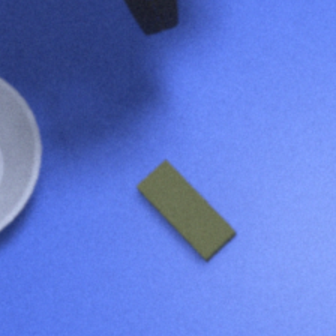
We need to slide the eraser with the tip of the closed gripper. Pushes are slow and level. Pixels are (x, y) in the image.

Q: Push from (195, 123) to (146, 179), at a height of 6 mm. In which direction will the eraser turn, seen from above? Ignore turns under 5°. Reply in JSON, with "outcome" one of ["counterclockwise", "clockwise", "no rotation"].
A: {"outcome": "counterclockwise"}
